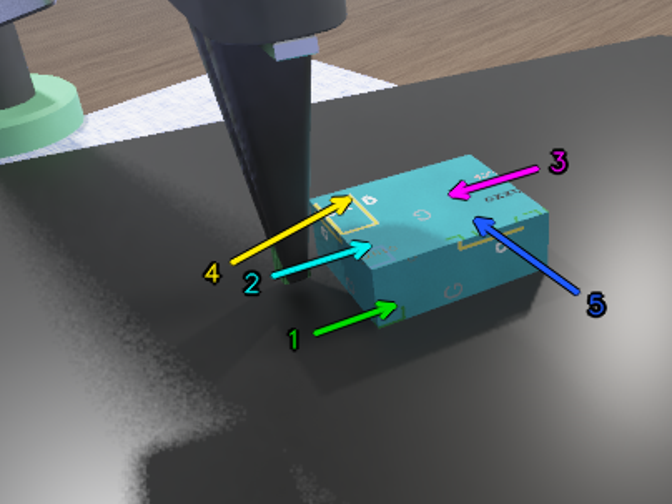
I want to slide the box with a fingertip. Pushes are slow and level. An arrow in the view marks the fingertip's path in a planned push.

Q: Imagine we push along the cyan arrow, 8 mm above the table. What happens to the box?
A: It slides, and turns clockwise by about 5° (seen from above).
